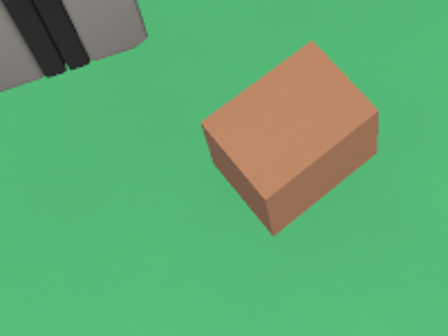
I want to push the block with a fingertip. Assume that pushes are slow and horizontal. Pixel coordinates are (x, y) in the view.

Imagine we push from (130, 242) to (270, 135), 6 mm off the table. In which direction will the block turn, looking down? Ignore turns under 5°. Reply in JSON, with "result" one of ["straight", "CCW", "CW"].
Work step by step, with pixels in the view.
In the view, it goes mostly right.
The center of mass is at (292, 138). Projected to the push's height, it's at (294, 147).
The push's line passes above the center of mass.
Pushing right, above the center of mass, turns it clockwise.
Answer: {"result": "CW"}
